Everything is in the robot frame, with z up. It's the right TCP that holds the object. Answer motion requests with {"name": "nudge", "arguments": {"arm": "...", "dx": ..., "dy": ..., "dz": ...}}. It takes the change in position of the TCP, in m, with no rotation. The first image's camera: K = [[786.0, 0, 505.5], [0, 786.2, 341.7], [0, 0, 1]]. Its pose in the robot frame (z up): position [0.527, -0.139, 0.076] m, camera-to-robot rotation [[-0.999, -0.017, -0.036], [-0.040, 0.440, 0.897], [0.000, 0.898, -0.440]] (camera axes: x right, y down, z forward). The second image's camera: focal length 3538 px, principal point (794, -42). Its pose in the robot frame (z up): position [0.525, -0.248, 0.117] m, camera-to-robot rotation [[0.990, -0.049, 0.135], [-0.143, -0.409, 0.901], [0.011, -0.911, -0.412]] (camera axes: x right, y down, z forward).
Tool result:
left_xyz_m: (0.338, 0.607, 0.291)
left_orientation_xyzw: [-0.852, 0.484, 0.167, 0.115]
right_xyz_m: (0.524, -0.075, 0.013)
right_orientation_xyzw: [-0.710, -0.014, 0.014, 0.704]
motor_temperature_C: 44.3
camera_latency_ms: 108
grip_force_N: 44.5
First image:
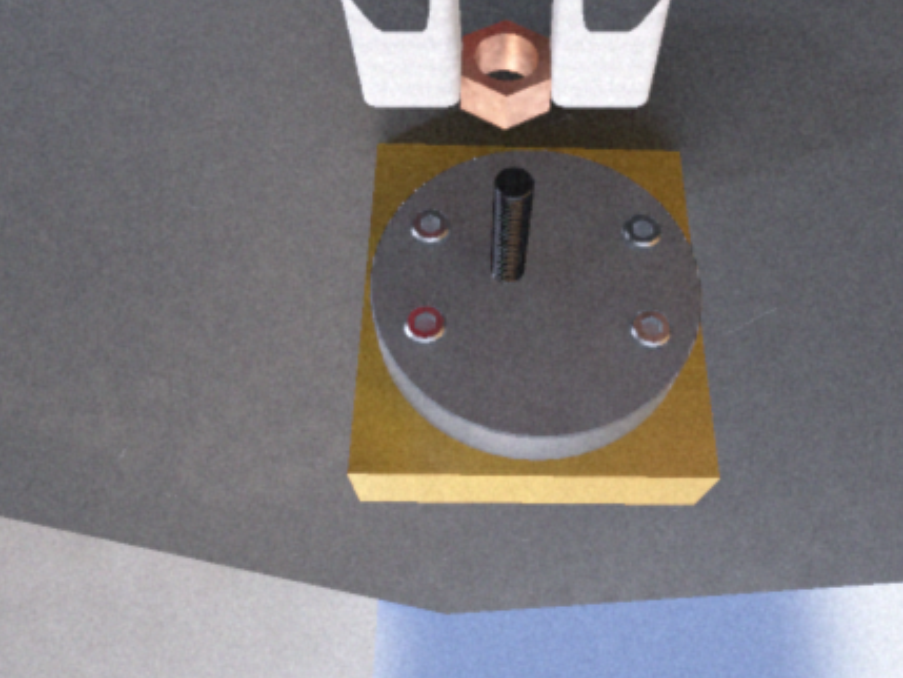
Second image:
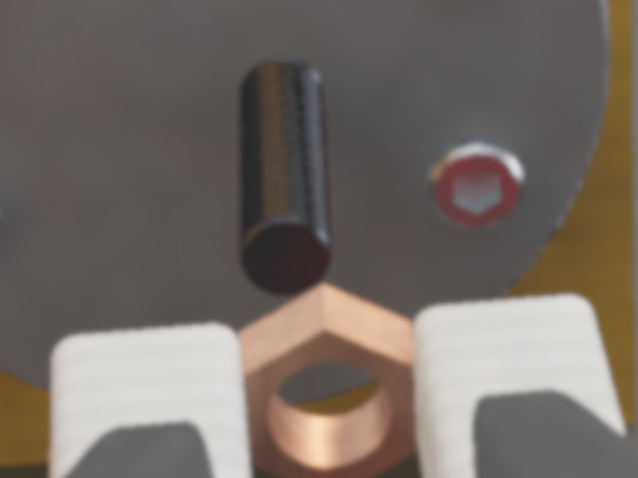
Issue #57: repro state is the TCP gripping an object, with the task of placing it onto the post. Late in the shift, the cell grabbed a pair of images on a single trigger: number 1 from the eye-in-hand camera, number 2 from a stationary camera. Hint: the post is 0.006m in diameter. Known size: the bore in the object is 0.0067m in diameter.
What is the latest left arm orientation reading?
[-0.852, 0.484, 0.167, 0.115]
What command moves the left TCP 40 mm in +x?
{"name": "nudge", "arguments": {"arm": "left", "dx": 0.040, "dy": 0.000, "dz": 0.000}}
